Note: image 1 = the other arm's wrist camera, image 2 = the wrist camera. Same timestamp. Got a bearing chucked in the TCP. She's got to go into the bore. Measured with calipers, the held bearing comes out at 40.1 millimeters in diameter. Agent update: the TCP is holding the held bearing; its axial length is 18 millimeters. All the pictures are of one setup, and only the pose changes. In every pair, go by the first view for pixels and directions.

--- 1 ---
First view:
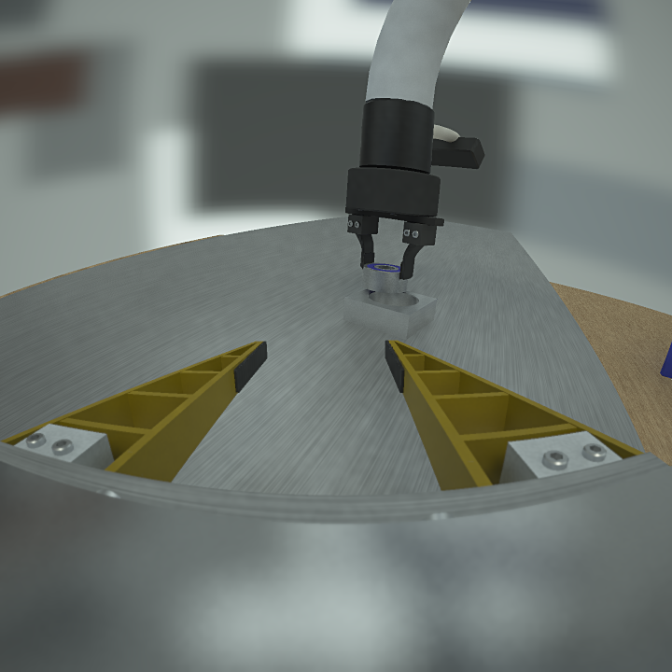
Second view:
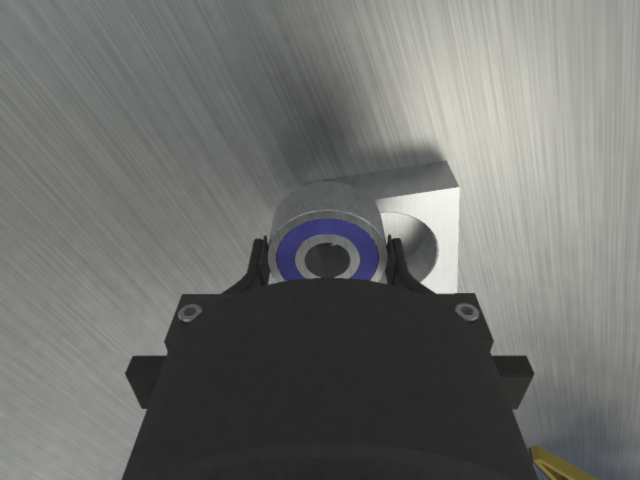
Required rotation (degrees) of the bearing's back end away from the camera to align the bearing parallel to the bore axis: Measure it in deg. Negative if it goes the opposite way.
-1

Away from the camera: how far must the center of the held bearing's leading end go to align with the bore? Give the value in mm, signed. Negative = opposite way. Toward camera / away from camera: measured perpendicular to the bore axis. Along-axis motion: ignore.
-24.6

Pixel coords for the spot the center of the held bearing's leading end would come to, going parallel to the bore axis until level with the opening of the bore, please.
[384, 288]

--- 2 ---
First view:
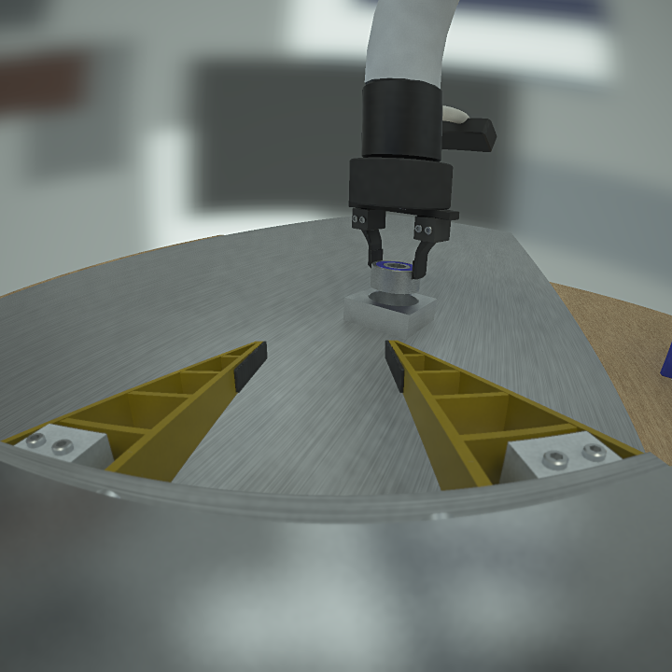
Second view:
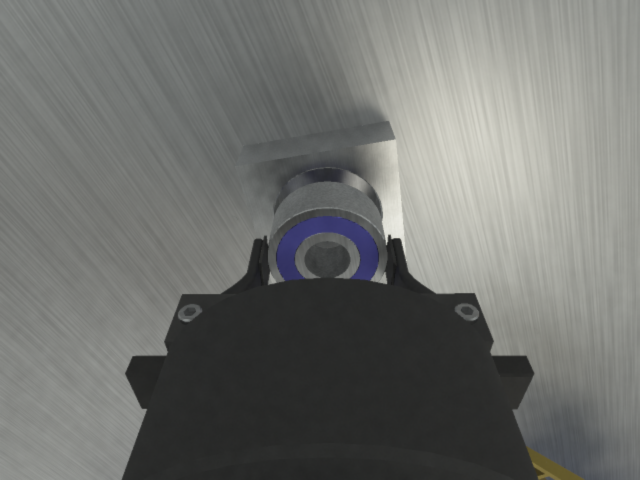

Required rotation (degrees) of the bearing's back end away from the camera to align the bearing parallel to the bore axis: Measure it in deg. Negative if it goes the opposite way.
0

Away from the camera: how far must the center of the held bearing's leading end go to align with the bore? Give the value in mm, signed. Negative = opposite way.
0.0

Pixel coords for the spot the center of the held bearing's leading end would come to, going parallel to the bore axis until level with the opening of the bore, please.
[393, 297]

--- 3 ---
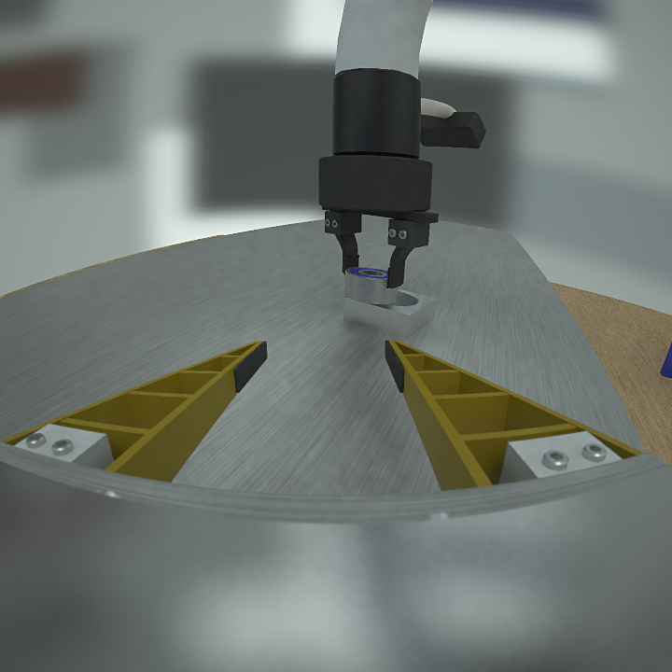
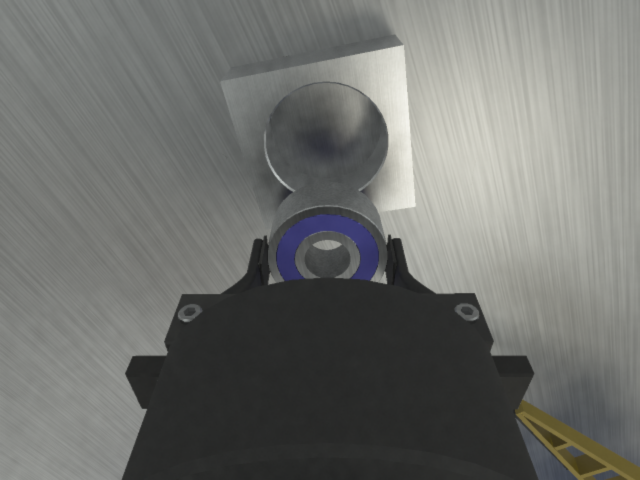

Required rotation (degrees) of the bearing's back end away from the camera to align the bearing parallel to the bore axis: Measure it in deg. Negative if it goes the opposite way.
-2

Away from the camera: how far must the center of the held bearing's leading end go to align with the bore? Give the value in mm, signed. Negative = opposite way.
24.1

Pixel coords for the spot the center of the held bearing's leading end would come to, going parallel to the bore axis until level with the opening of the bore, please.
[369, 304]
